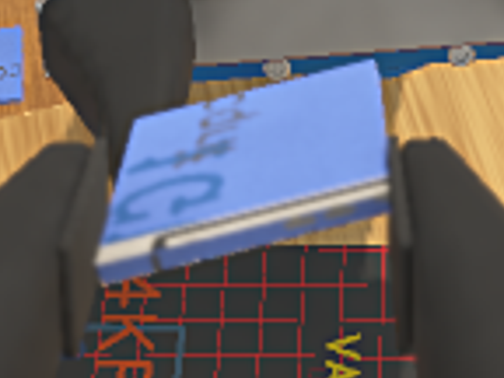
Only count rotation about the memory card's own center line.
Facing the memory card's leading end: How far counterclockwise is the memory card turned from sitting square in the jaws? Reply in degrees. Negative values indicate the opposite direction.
-14
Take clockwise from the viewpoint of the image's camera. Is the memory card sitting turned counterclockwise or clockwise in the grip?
Counterclockwise
